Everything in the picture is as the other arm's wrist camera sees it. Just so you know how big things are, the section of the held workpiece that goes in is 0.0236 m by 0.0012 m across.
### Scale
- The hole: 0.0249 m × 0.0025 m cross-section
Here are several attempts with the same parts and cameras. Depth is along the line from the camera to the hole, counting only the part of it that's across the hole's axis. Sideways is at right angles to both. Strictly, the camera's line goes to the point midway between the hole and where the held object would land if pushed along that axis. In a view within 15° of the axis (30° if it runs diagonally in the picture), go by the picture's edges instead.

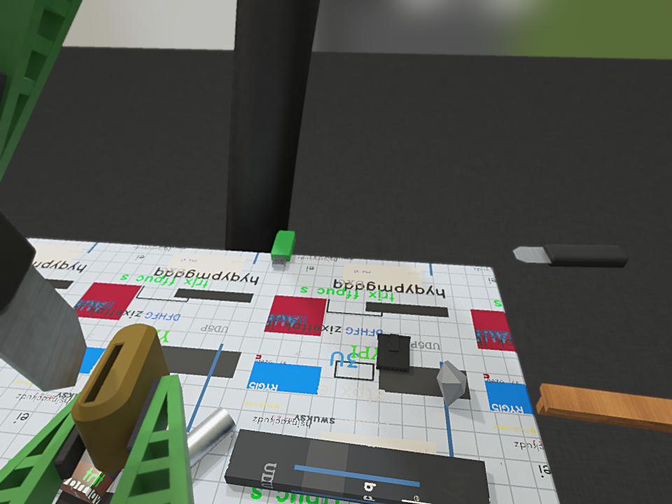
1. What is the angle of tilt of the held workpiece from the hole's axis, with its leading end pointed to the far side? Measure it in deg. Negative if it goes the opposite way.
+13
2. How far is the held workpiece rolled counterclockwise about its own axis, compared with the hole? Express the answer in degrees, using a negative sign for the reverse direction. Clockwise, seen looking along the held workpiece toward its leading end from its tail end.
-1
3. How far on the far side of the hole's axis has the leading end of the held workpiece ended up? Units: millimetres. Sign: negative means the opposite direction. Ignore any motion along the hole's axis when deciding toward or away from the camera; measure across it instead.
-2
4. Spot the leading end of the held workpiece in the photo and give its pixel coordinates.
[80, 366]
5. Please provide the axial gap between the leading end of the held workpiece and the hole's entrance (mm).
5

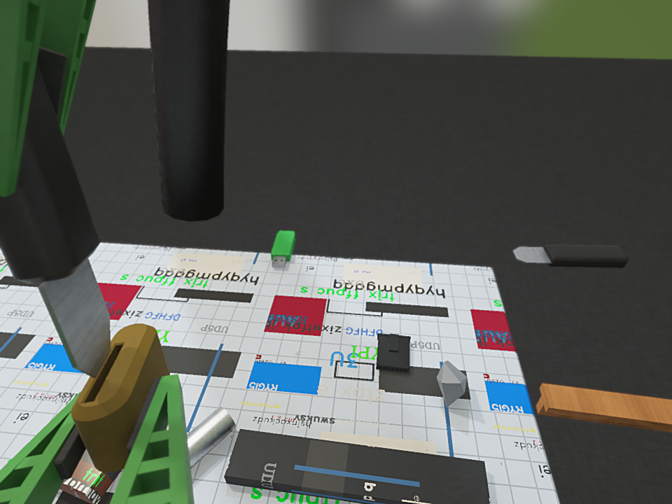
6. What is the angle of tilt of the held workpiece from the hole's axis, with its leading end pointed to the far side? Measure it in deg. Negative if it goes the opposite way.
0
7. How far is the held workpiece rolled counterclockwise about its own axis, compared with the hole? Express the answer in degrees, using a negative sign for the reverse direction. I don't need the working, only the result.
0
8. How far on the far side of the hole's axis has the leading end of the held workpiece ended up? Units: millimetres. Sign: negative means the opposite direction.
0
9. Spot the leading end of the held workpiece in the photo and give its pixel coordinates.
[102, 363]
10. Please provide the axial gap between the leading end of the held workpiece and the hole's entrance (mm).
2

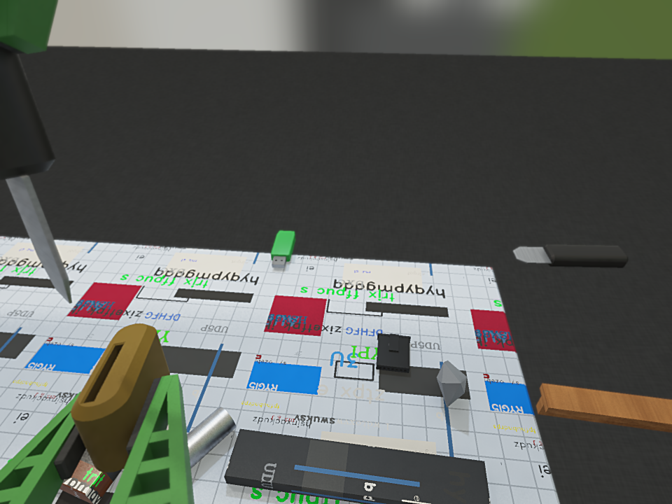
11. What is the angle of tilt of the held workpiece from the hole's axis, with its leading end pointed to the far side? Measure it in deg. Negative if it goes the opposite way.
0
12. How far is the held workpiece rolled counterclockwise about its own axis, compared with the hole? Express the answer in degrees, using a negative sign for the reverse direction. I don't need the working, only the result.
+36
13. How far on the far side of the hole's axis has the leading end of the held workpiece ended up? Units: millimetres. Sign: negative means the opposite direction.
-4
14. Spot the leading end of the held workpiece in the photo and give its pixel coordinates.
[63, 296]
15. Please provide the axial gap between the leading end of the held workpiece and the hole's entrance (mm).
26

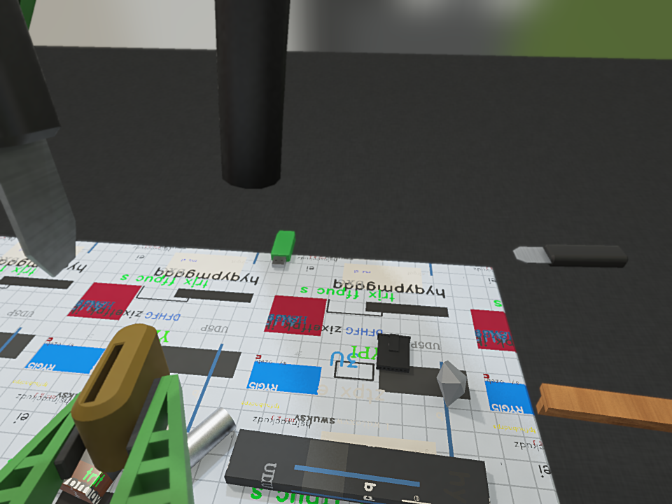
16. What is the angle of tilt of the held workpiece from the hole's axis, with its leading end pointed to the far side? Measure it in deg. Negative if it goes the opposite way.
0
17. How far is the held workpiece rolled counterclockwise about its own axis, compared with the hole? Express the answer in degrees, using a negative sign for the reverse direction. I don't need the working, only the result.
0
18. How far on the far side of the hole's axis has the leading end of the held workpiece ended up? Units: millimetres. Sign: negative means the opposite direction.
0
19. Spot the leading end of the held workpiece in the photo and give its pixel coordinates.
[64, 266]
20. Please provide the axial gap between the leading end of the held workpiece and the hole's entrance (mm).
31

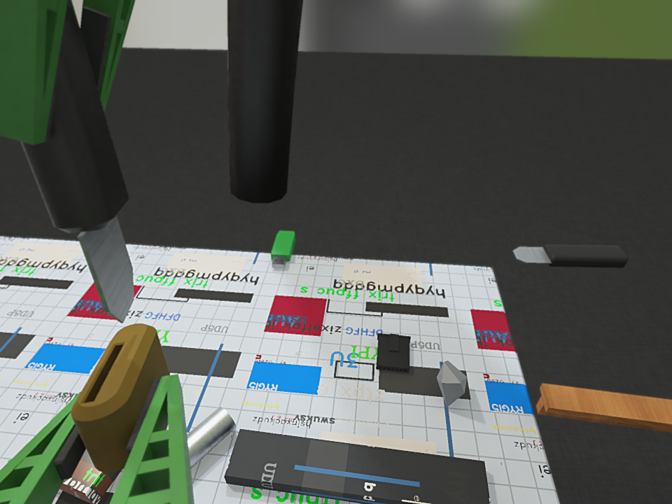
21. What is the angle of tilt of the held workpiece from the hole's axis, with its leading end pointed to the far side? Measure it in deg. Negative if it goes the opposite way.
+6
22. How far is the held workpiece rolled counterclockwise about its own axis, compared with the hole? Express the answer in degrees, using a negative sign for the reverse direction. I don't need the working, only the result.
0
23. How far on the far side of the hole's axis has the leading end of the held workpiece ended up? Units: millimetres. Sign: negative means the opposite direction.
+9
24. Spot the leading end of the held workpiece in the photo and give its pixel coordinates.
[127, 311]
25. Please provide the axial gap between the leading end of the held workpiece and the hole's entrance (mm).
10

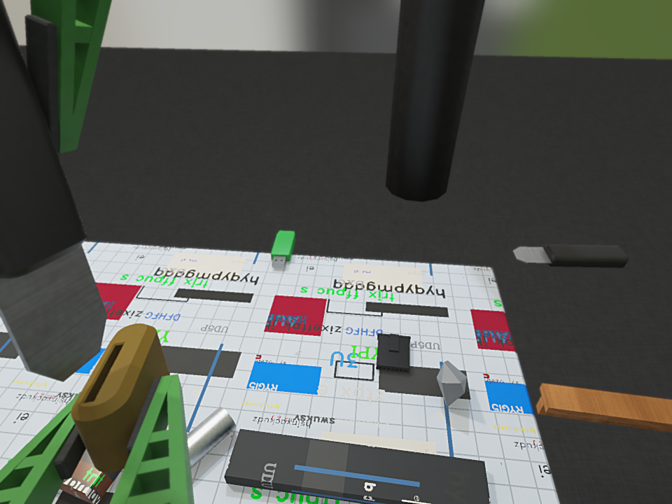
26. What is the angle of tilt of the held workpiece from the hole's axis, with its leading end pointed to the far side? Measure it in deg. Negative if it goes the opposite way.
0
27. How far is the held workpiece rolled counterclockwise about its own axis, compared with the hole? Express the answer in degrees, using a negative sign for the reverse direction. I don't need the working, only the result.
-24
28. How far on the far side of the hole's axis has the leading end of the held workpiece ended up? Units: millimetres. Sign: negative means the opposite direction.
-4
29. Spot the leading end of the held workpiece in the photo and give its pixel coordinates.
[81, 366]
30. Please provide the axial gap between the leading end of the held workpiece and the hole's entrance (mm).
6

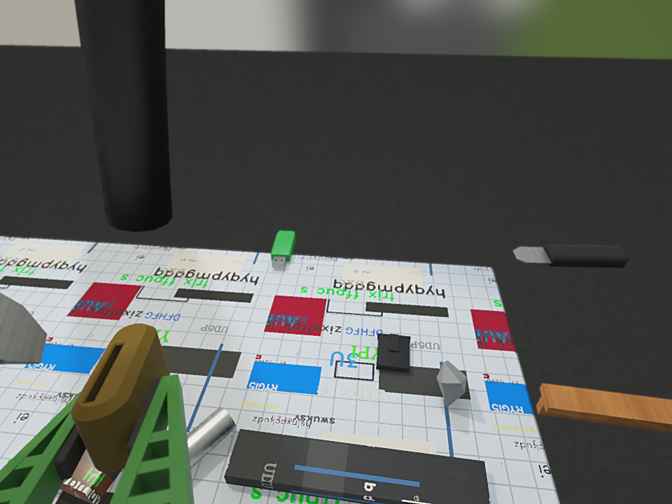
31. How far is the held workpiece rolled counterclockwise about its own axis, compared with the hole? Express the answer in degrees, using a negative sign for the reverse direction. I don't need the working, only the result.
+14
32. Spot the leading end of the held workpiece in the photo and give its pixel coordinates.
[43, 348]
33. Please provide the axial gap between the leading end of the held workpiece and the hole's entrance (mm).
12

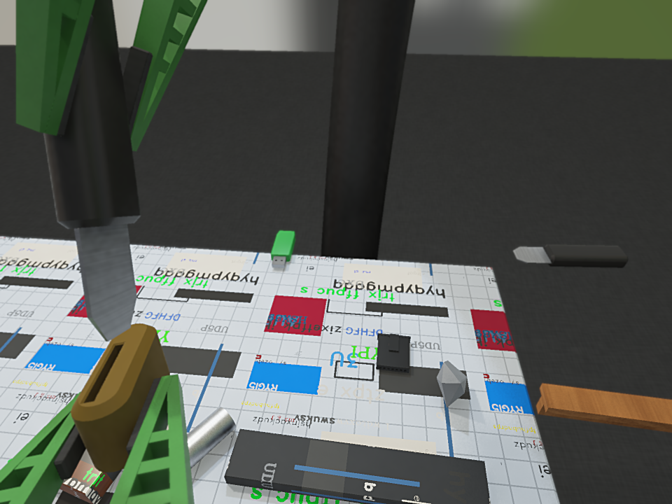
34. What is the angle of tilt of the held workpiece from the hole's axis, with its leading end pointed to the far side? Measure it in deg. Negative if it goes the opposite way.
-13
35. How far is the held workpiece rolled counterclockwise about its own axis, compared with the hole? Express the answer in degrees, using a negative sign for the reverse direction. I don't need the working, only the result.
-8
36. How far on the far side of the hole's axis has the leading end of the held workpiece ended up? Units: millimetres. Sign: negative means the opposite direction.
0
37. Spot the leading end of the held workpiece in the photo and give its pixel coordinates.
[118, 334]
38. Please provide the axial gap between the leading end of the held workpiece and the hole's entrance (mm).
8
